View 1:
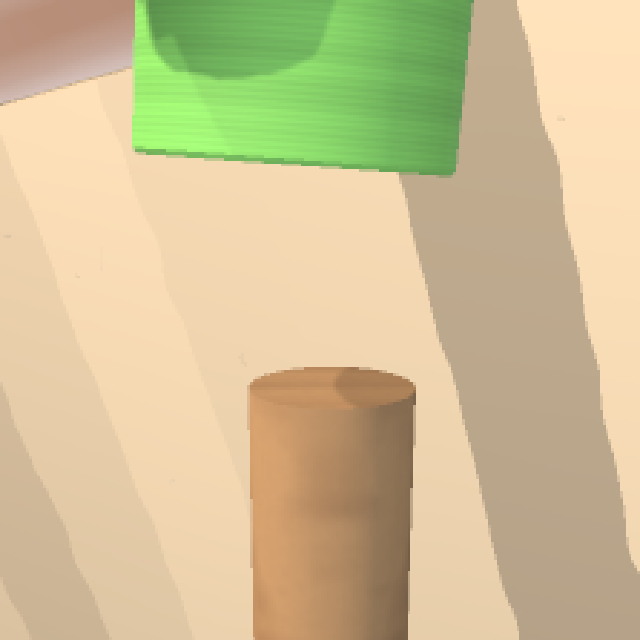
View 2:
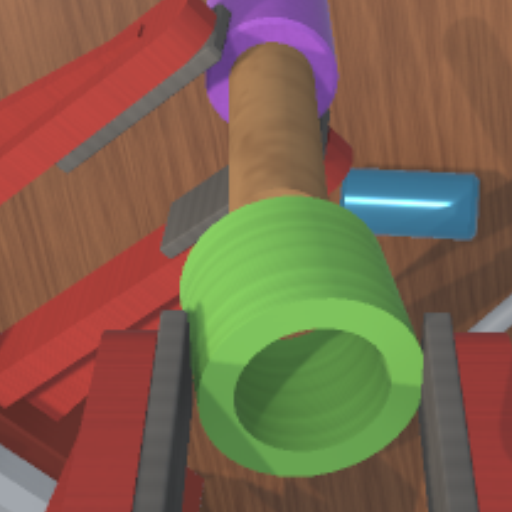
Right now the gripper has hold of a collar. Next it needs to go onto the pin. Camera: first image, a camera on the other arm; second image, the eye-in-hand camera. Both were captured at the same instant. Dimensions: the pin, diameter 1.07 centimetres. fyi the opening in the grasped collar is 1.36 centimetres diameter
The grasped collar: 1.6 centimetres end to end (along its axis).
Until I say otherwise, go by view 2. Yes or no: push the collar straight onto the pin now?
No. Tilt the collar's back end 7° to the left, pivoting on its leading end. Move the collar 3.0 mm further from the camera. Then guide it straight on.

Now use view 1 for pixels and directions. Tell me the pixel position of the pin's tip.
[332, 386]

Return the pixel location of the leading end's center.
[294, 165]

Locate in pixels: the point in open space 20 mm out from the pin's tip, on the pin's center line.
[334, 36]

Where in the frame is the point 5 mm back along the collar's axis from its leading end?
[299, 74]

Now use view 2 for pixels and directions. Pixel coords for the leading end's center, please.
[283, 283]

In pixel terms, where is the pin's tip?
[280, 231]

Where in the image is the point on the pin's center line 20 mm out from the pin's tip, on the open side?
[287, 355]

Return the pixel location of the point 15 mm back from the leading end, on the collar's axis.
[310, 384]

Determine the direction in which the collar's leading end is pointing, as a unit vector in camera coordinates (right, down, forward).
[-0.18, -0.59, 0.79]

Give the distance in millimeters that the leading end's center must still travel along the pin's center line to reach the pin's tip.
13.0 mm

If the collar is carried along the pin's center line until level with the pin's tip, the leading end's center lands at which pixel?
[278, 207]

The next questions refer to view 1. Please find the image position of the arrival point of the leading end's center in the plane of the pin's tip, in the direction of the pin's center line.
[295, 379]

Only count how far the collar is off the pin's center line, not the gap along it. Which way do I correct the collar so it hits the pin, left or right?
right

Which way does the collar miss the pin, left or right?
left
